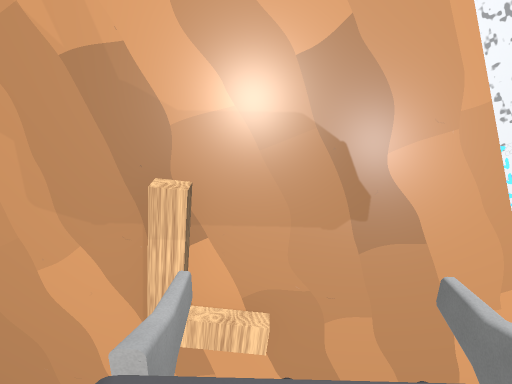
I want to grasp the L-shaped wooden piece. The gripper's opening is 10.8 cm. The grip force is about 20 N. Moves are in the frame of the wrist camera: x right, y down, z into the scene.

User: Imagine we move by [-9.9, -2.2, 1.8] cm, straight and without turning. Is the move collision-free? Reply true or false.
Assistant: true

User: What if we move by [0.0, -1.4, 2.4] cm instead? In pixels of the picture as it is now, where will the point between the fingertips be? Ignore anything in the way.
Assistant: [307, 248]

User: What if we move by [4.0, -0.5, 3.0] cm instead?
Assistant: [383, 263]

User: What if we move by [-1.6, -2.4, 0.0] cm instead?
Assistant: [279, 232]

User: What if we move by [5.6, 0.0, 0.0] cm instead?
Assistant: [441, 288]
